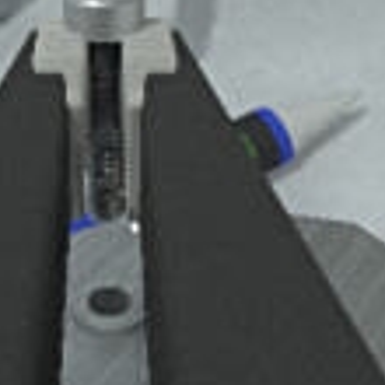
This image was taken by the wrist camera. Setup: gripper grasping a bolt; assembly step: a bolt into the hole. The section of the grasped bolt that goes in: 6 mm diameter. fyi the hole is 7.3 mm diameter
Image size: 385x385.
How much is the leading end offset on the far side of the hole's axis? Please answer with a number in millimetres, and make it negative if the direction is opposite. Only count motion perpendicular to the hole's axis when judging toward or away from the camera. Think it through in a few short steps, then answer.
Leading end at x=105, y=212, hole at x=109, y=301
Gap along the axis ≈ 17.1 mm
Pushed straight in, it lands at x=105, y=301
Its miss has a component of 0.0 px away from the camera
Scale that way ≈ 4.18 px/mm
Offset = 0.0 / 4.18 = 0.0 mm
Answer: 0.0
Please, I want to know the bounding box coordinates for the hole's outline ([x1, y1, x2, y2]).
[87, 286, 132, 317]
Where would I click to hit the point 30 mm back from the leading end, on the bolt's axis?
x=104, y=30
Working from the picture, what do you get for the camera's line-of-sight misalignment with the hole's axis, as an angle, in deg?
50 degrees
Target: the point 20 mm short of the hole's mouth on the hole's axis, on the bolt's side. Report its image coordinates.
x=109, y=196
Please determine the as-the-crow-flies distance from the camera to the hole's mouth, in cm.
13.4 cm
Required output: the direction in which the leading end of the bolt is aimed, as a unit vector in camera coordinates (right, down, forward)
[0.00, 0.93, 0.38]
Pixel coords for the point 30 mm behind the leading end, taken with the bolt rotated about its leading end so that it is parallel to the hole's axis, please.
x=105, y=30
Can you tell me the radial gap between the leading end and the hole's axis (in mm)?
0.7 mm
